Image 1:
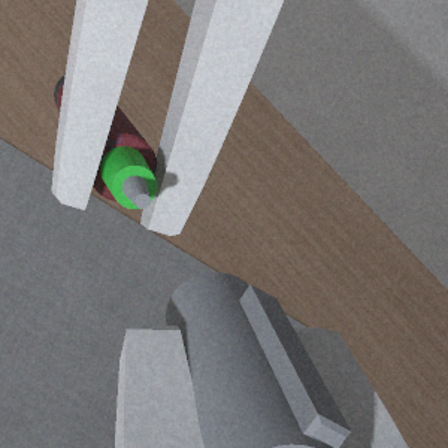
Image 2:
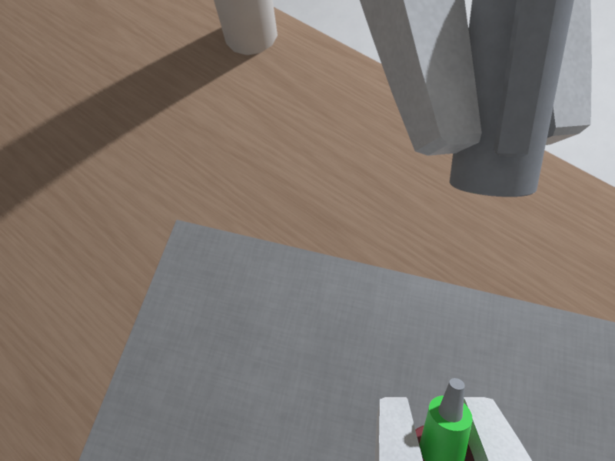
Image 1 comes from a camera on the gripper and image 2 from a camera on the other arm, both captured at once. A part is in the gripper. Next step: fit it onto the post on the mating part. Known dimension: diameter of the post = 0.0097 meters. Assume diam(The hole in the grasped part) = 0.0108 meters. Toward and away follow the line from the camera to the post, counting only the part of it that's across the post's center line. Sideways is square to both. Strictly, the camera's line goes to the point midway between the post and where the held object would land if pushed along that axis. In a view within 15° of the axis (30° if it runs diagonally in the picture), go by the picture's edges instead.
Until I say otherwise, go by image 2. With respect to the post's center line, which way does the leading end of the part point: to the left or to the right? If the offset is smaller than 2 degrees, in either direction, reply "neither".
Right

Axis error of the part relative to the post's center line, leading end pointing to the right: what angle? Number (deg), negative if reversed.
3

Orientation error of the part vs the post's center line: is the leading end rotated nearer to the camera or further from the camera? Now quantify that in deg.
Nearer, 7 degrees

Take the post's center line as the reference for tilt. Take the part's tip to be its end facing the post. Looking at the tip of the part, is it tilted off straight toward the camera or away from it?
Toward
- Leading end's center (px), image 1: [213, 314]
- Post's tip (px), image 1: [143, 201]
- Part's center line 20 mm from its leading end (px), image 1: [257, 423]
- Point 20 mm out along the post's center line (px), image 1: [168, 242]
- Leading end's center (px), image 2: [491, 187]
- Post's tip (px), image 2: [457, 383]
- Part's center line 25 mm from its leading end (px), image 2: [519, 9]
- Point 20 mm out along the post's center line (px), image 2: [475, 302]
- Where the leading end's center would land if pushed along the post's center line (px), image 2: [449, 380]
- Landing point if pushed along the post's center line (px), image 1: [148, 207]
